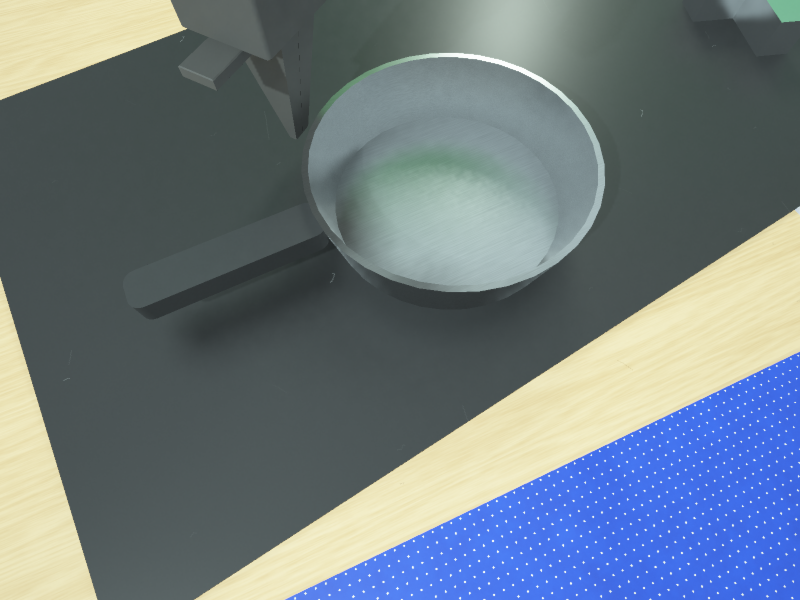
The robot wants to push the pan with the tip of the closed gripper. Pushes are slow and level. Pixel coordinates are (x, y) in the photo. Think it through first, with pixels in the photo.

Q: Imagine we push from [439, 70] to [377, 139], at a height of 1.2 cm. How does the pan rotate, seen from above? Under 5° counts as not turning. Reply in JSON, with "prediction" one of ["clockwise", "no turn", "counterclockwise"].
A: Center of mass: [438, 194]
Looking along the push, its line passes 5.5 cm right of the center of mass.
Pushing on the right turns it counterclockwise.
Answer: {"prediction": "counterclockwise"}
